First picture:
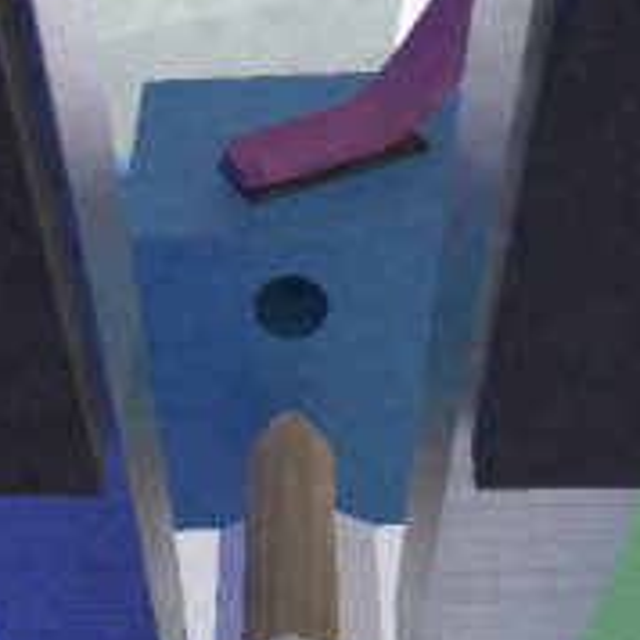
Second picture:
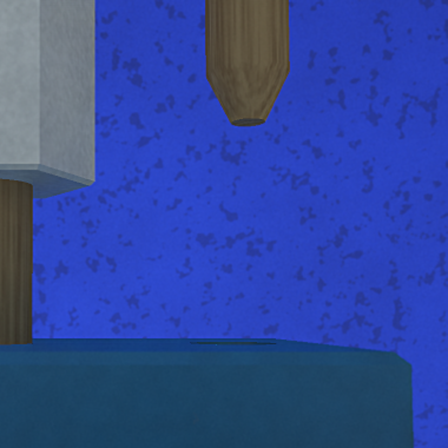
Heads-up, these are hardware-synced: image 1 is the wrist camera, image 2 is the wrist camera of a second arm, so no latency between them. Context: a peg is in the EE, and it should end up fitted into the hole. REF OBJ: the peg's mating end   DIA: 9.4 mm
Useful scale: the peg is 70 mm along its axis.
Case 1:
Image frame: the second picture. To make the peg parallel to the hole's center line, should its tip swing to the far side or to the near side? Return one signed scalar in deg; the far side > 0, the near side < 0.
0.0
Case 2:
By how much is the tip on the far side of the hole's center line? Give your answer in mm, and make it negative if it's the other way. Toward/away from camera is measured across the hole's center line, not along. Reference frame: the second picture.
+1
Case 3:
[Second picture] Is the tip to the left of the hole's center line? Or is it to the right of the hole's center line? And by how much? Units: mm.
Right, 2 mm
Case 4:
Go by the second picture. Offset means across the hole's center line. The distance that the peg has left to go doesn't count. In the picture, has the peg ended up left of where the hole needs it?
No
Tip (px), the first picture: (289, 424)
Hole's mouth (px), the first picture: (291, 308)
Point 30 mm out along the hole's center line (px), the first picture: (292, 468)
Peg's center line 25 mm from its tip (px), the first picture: (290, 590)
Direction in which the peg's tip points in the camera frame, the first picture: [0.01, -0.76, 0.65]
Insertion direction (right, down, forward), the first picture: [0.01, -0.76, 0.65]
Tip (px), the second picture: (248, 122)
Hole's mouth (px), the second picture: (232, 343)
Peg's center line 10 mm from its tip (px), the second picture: (246, 36)
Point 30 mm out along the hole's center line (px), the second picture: (229, 78)
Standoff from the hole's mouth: 25 mm
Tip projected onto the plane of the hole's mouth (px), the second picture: (251, 343)
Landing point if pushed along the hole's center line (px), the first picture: (288, 294)
